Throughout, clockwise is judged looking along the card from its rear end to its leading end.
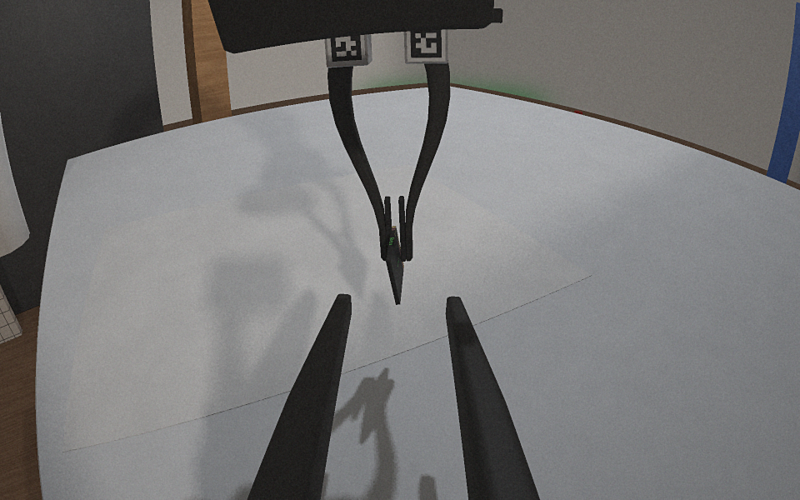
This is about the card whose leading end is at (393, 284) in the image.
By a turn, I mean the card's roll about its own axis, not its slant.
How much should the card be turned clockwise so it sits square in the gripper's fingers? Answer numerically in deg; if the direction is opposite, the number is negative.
-7.8
